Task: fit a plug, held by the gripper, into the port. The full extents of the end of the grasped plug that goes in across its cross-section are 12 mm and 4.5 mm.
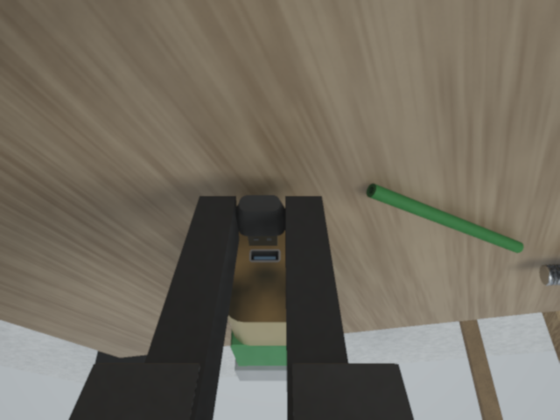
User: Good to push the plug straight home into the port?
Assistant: Yes. It's lined up and straight, so slide it straight in.
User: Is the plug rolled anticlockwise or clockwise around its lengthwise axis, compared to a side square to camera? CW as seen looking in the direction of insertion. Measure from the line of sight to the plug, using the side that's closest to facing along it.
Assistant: Clockwise
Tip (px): [263, 241]
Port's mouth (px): [264, 255]
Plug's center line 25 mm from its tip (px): [260, 209]
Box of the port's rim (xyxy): [250, 250, 278, 260]
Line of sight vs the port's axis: 26°
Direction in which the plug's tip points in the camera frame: [0.01, 0.53, 0.85]
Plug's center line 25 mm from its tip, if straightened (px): [260, 209]
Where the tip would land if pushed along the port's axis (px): [264, 255]
